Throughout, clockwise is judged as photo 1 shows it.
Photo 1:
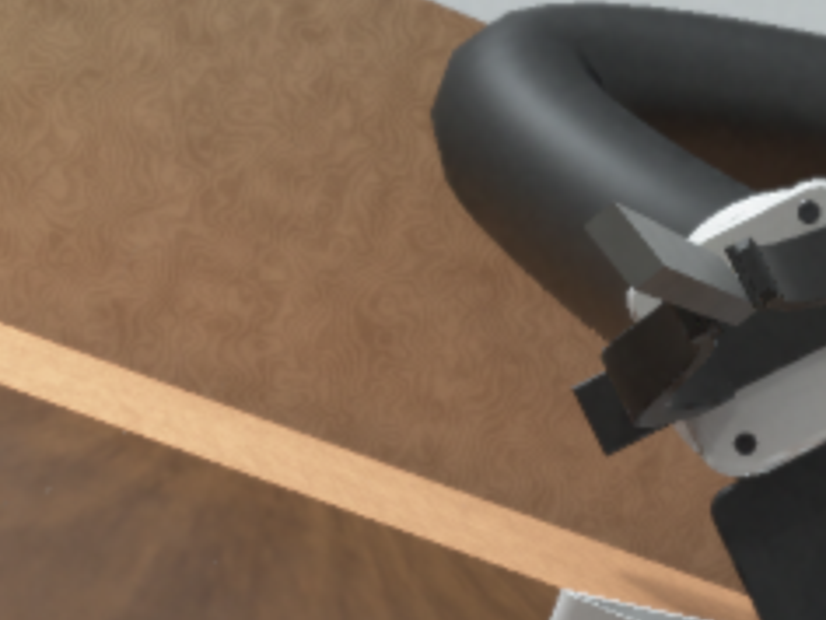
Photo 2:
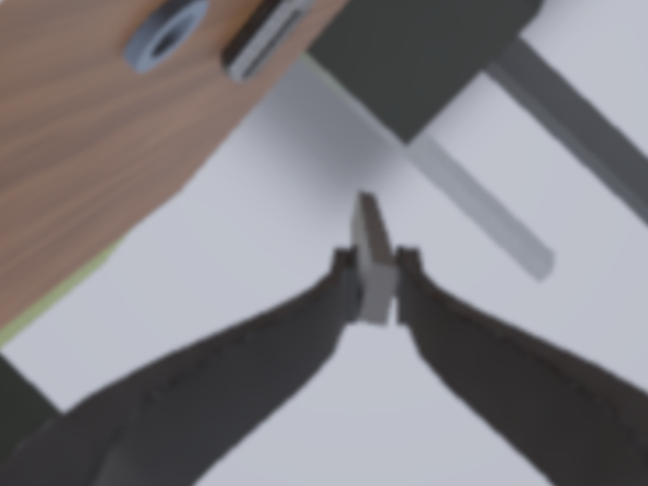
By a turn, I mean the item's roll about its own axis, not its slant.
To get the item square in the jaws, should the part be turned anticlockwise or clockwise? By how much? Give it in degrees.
Clockwise, 12.0°
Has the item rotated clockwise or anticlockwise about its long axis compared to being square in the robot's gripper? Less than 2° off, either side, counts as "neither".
Anticlockwise
